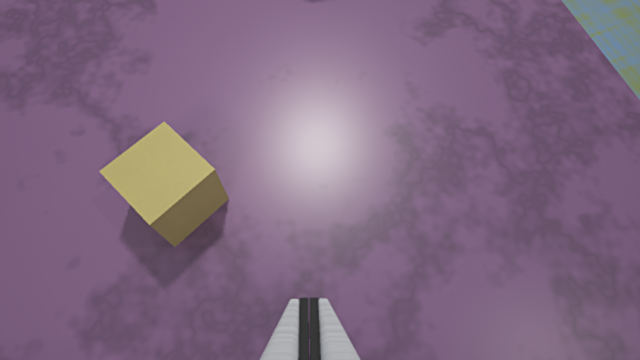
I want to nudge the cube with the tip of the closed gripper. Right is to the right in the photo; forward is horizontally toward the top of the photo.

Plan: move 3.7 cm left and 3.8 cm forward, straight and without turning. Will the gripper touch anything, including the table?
Yes

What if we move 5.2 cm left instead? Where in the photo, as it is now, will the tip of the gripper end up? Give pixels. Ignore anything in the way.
(96, 324)

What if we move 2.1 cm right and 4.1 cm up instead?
(440, 302)

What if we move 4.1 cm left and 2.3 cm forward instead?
(157, 233)

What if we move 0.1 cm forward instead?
(309, 321)
